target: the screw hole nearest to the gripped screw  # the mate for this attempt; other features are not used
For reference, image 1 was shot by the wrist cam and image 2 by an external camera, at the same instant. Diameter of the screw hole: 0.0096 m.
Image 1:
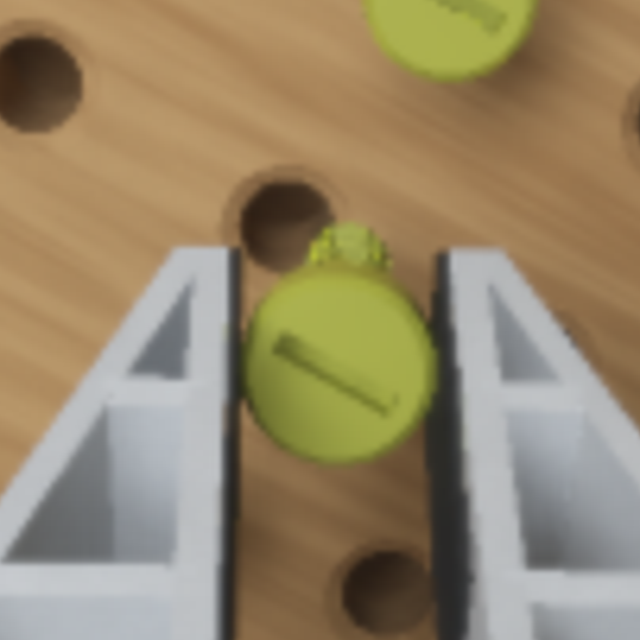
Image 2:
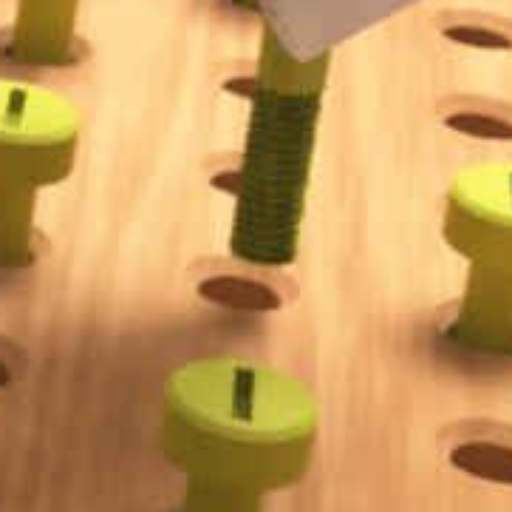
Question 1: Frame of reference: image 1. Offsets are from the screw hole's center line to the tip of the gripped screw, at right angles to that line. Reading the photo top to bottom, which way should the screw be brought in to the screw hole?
Toward the top
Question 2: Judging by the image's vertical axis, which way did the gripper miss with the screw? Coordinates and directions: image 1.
Down
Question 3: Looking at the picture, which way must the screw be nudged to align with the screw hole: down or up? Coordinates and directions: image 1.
Up
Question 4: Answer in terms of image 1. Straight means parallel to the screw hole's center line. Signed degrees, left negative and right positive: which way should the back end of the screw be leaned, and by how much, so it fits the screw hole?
+3°
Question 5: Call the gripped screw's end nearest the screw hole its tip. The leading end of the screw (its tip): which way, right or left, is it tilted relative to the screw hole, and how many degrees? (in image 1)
Right, 3°
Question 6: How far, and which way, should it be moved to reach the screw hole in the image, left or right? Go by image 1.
5.8 mm left
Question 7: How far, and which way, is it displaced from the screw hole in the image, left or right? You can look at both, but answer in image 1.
5.8 mm right
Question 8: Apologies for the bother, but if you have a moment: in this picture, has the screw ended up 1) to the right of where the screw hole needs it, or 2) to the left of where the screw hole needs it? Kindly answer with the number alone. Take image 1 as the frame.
1
